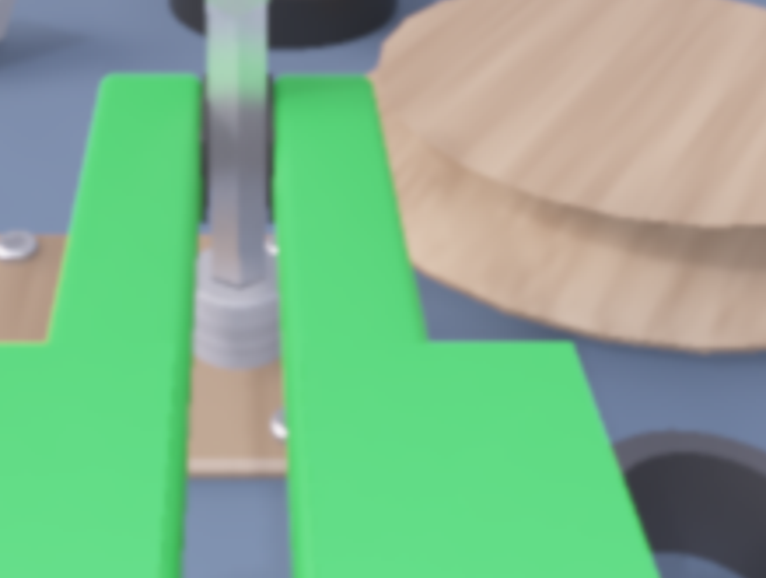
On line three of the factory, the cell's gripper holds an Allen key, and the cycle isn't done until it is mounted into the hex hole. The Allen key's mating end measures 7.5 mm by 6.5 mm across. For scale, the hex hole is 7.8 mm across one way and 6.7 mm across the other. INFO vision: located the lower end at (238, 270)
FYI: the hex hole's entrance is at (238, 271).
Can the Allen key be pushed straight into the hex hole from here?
Yes. It's lined up and straight, so guide it straight in.
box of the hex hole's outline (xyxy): [211, 254, 266, 288]
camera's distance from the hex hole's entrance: 15.9 cm
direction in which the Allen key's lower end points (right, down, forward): [0.01, 0.89, 0.45]
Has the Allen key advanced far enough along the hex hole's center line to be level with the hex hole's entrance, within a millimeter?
yes
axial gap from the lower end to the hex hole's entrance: 0.2 mm
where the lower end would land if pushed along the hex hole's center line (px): (238, 271)
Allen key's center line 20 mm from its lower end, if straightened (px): (239, 129)
